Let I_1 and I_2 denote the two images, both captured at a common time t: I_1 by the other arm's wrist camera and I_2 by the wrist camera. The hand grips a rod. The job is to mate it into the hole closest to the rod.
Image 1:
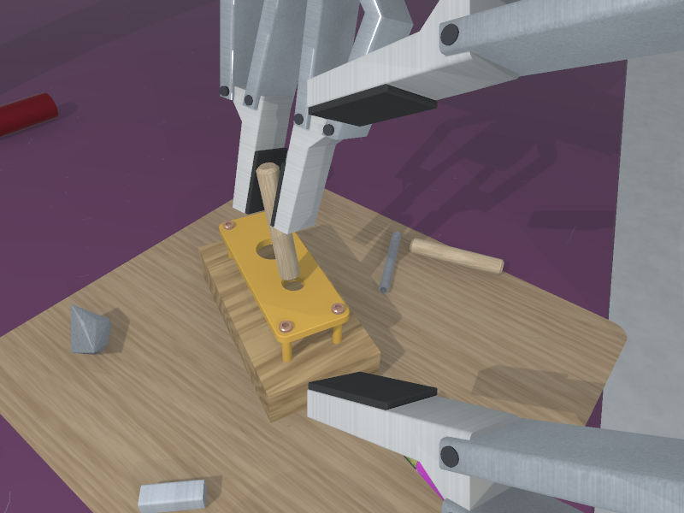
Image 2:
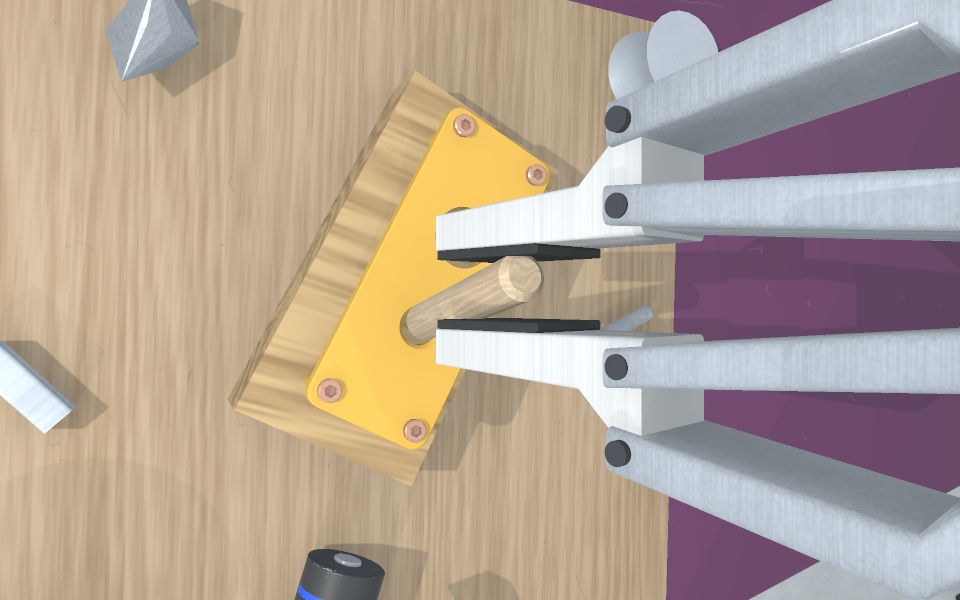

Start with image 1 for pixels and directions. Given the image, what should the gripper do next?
Swing the rod's back end 8° right and 7° closer to the camera, pivoting on its tip. Move the rod 0.2 cm right. Then slide it straight in.
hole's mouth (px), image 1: (293, 282)
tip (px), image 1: (290, 276)
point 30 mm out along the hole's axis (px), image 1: (292, 237)
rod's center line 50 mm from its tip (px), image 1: (272, 190)
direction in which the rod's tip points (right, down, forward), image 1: [0.12, 0.82, 0.56]
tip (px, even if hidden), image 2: (422, 322)
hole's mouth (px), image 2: (420, 326)
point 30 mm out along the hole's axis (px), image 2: (460, 331)
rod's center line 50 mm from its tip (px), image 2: (498, 287)
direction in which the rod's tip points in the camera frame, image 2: [-0.41, 0.18, 0.89]
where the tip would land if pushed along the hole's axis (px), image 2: (418, 321)
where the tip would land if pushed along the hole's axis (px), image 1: (290, 281)
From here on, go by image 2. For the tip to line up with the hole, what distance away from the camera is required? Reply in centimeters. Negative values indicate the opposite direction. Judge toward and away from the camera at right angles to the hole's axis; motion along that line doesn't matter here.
0.1
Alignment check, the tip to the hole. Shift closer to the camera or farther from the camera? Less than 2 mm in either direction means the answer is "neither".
neither
